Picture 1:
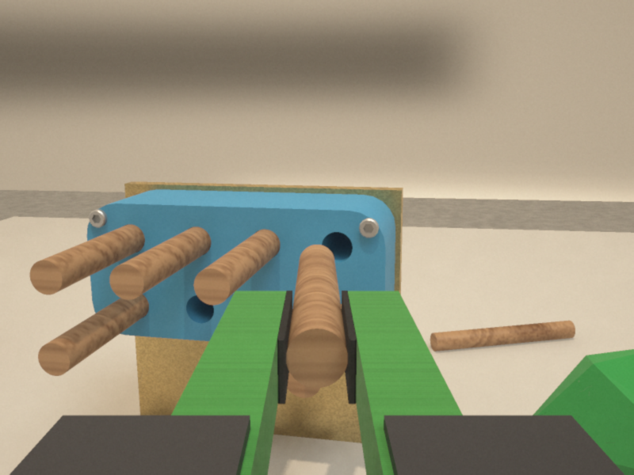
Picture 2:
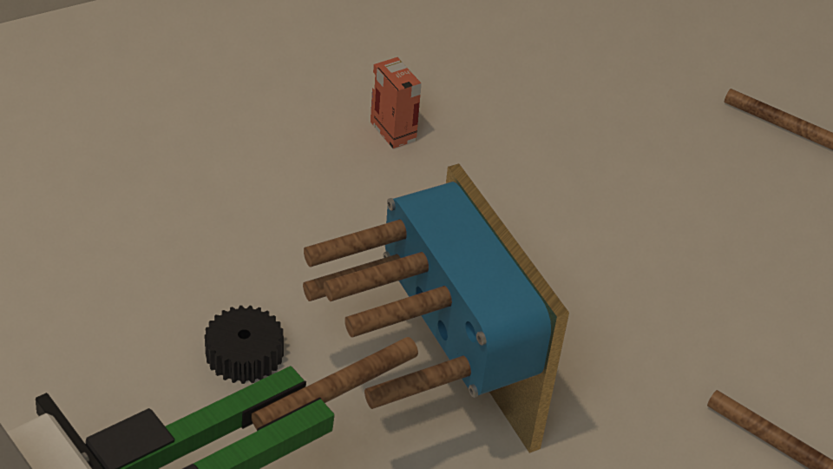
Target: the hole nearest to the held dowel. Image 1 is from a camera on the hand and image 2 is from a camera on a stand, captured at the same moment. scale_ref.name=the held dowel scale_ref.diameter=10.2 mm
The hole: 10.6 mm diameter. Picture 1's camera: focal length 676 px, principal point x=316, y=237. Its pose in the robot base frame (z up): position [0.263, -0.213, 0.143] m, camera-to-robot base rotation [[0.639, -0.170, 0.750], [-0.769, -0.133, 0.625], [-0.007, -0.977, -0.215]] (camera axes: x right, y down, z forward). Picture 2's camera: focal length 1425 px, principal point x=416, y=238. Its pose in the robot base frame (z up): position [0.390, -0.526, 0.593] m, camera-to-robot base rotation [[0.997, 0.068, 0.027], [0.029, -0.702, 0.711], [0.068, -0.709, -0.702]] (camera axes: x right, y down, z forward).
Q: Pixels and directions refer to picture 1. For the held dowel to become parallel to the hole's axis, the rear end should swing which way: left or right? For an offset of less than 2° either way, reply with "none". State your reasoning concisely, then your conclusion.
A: Tip at x=317, y=261
50 mm back along its center line: x=317, y=305
If it were straight, that would be at x=269, y=318
The difference has a component of 46.0 px right
At about 4.48 px/mm, that's 46.0 / 4.48 = 10.3 mm
Its rear end leans asin(10.3 / 50) = 12° that way, so its tip points left
Answer: Left

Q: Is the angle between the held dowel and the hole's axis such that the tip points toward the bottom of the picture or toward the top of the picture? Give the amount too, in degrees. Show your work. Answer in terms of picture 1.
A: Tip at x=317, y=261
50 mm back along its center line: x=317, y=305
If it were straight, that would be at x=269, y=318
The difference has a component of 14.1 px toward the top of the picture
At about 4.37 px/mm, that's 14.1 / 4.37 = 3.2 mm
Its rear end leans asin(3.2 / 50) = 4° that way, so its tip points toward the bottom of the picture
Answer: 4° down

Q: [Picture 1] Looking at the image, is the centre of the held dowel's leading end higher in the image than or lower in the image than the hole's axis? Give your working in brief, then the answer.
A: Tip at x=317, y=261, hole at x=336, y=247
Gap along the axis ≈ 31.5 mm
Pushed straight in, it lands at x=336, y=238
Its miss has a component of 8.6 px toward the top of the picture
Scale that way ≈ 2.91 px/mm
Offset = 8.6 / 2.91 = 3.0 mm
Answer: Higher
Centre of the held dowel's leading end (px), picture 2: x=411, y=347
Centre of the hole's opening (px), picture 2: x=470, y=331
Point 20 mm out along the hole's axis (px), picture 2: x=432, y=344
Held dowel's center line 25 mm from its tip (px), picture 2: x=368, y=368
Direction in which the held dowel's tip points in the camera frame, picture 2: [0.78, -0.35, 0.52]
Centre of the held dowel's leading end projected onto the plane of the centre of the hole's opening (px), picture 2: x=471, y=327

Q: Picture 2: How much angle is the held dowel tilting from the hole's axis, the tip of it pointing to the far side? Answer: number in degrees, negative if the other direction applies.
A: 10

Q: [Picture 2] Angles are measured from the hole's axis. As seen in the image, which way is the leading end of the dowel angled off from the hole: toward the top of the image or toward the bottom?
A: top

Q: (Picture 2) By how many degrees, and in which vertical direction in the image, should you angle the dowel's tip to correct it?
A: 7° down

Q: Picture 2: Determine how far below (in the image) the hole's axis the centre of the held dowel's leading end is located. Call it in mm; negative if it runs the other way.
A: -1.9

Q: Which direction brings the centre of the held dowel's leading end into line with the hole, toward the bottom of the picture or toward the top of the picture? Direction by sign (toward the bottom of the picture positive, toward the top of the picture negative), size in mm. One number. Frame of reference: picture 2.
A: 1.9
